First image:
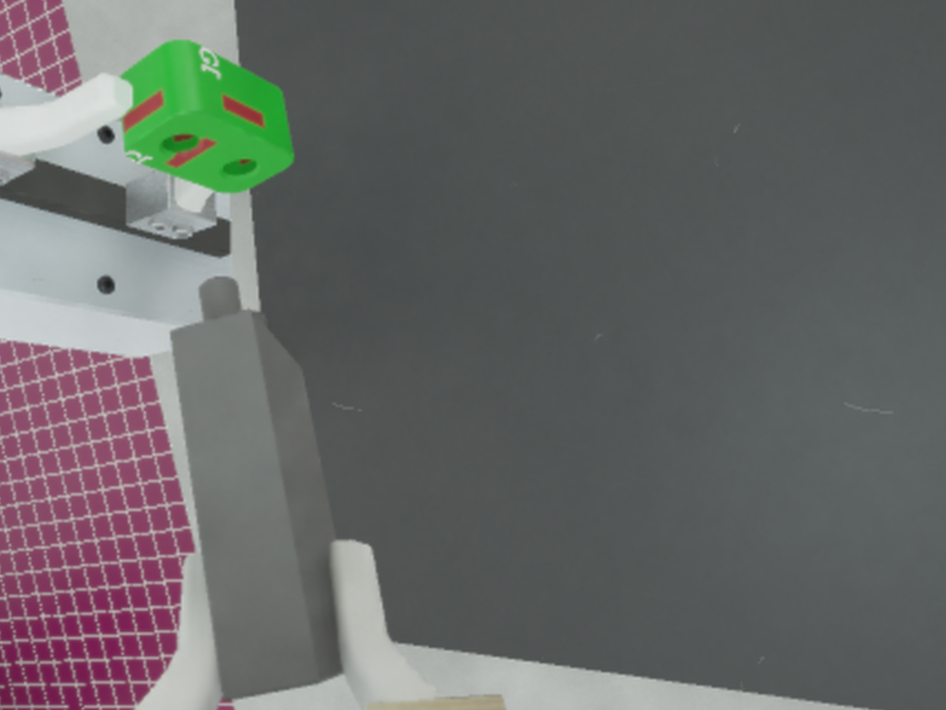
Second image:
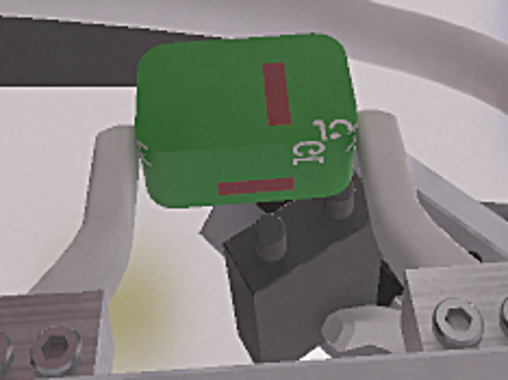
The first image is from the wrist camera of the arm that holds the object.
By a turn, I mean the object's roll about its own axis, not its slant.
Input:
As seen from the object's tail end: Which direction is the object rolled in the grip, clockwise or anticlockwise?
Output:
Anticlockwise

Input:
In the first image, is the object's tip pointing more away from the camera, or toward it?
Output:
Away

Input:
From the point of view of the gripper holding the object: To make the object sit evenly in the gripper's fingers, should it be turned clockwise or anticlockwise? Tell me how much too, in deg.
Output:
14 degrees clockwise

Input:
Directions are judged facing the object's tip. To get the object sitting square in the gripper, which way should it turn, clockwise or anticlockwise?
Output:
Anticlockwise

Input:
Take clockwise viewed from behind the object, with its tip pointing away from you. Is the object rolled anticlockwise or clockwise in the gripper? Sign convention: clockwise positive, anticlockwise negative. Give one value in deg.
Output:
-14
